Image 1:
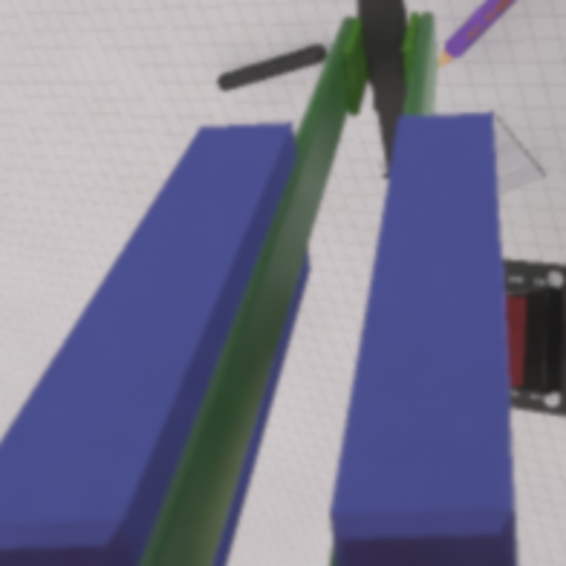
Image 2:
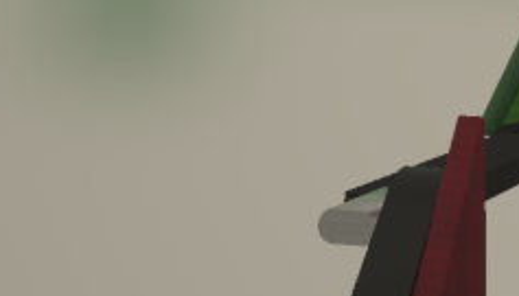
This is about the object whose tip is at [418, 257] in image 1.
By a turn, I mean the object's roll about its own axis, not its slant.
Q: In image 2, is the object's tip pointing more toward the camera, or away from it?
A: toward

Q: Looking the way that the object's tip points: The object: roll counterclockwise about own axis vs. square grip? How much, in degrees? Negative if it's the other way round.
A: -19
